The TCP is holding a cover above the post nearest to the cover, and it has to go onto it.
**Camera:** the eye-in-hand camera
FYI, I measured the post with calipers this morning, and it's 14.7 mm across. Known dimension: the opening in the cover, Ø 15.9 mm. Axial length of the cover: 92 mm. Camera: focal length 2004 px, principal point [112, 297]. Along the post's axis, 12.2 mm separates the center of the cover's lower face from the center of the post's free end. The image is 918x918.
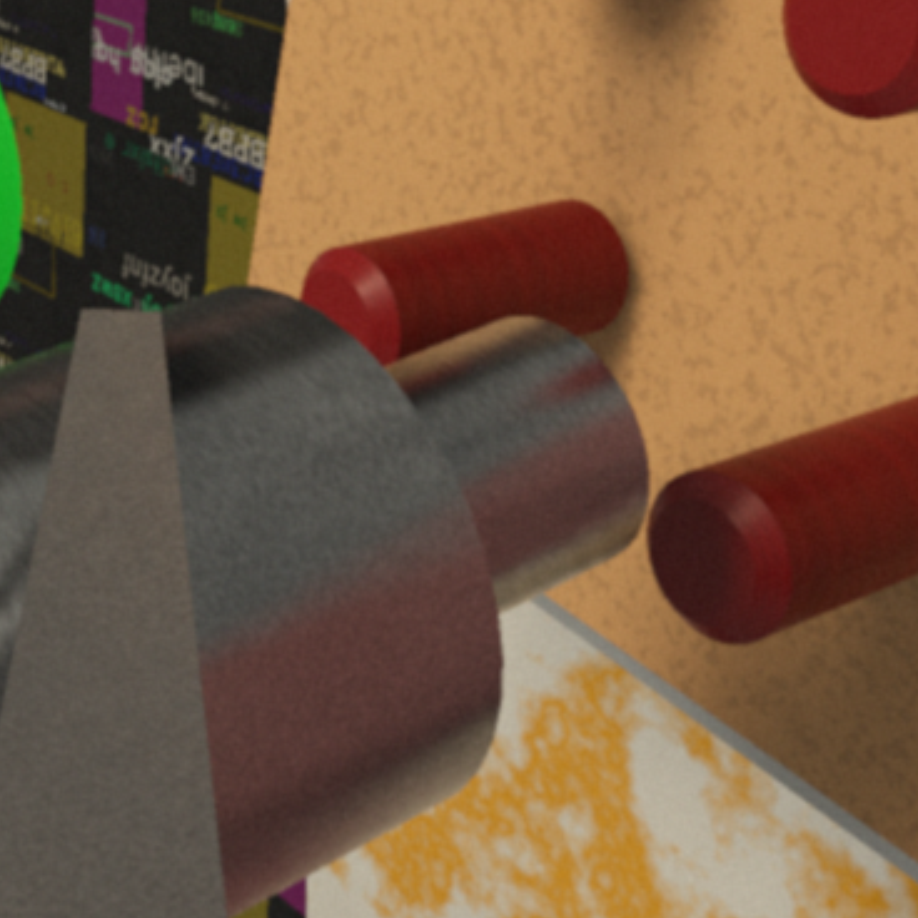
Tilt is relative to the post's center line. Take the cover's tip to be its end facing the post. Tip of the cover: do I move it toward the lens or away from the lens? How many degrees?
Away from the lens, 5°

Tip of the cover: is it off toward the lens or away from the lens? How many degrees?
Toward the lens, 5°

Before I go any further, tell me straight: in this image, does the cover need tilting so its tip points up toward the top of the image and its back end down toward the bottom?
No

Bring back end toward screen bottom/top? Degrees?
Toward screen top, 5°
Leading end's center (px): [553, 439]
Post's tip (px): [700, 563]
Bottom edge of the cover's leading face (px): [608, 559]
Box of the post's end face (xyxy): [649, 500, 754, 627]
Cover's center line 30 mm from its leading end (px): [251, 574]
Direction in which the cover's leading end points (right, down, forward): [0.83, -0.29, 0.49]
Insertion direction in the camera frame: [0.82, -0.17, 0.55]
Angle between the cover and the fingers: 54°
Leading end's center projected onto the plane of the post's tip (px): [656, 407]
